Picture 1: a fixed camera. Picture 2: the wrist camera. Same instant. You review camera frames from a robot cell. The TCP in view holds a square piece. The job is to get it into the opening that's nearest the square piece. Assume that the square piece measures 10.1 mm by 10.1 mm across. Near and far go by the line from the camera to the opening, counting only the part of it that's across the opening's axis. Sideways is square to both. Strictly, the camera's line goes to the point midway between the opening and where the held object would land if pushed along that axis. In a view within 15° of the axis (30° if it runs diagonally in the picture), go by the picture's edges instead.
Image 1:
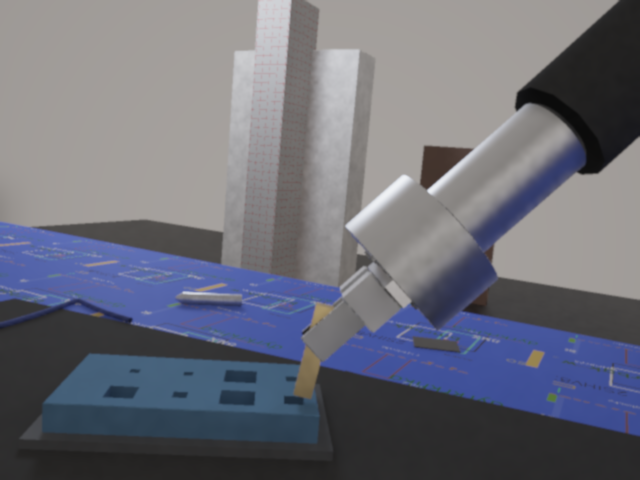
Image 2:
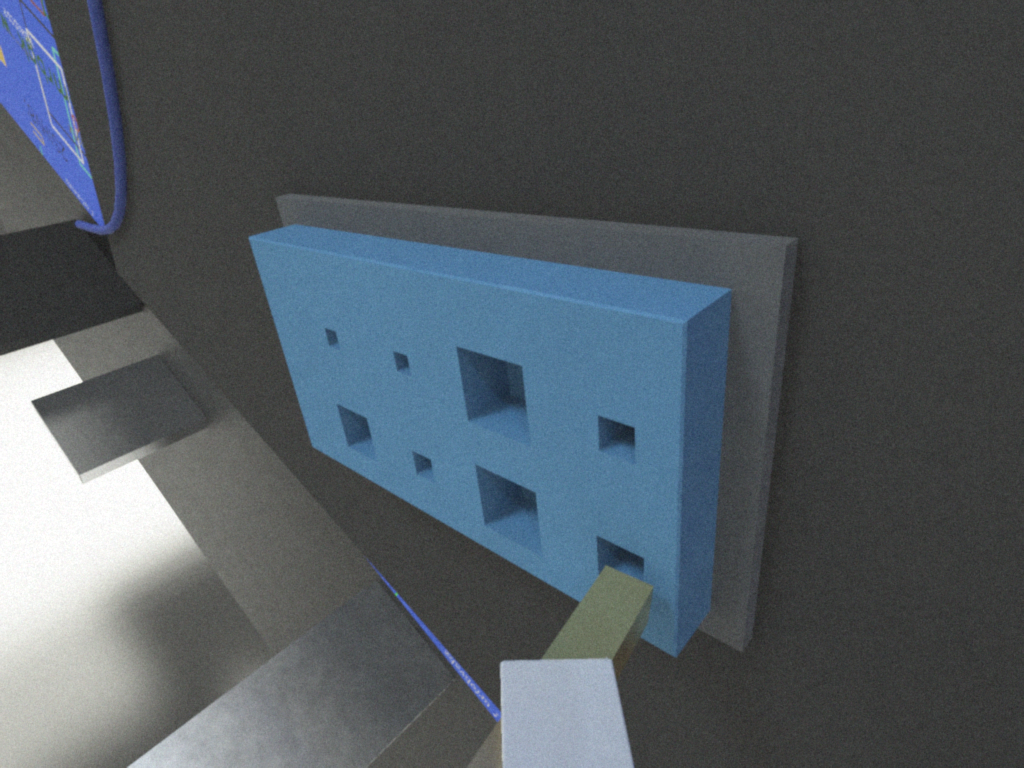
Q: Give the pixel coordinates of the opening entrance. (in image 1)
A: x=294, y=400
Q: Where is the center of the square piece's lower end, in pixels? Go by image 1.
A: x=302, y=394
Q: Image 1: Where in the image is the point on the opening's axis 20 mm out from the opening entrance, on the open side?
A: x=296, y=366
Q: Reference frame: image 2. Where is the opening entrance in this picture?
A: x=620, y=567
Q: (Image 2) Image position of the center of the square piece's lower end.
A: x=626, y=594
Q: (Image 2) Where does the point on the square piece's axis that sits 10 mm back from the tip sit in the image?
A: x=605, y=628
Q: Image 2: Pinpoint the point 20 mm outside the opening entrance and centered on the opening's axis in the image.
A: x=561, y=631
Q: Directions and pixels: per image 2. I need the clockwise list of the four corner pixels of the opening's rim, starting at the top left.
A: x=596, y=535, x=644, y=558, x=644, y=599, x=598, y=575
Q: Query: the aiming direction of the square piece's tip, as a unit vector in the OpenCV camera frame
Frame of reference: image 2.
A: [0.54, -0.38, 0.75]
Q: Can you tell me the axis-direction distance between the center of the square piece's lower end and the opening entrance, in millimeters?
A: 4.3 mm
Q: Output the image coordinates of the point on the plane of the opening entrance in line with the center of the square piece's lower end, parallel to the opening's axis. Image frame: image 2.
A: x=638, y=580
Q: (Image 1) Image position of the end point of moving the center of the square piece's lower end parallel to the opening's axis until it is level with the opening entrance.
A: x=301, y=401
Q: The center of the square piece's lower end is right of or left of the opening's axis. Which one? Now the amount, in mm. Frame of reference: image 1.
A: right, 4.4 mm
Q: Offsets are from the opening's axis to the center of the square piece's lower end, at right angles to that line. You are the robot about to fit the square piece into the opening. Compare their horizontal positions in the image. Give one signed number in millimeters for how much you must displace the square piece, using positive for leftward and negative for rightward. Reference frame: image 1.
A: +4.4 mm
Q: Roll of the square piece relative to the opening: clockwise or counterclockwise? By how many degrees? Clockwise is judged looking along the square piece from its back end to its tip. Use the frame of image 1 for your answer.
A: clockwise, 5°
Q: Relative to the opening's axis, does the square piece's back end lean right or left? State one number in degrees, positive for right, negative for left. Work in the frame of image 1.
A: +9
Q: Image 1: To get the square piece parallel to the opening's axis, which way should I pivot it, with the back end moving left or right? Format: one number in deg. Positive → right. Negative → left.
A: -9
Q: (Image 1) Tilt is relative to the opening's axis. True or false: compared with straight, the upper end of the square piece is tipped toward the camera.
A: False
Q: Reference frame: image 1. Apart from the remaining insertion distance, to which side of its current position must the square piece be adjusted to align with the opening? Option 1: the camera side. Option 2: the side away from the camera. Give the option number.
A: 2
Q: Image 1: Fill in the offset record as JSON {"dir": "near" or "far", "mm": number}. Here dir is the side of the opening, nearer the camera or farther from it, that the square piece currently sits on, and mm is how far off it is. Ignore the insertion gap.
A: {"dir": "near", "mm": 0.9}
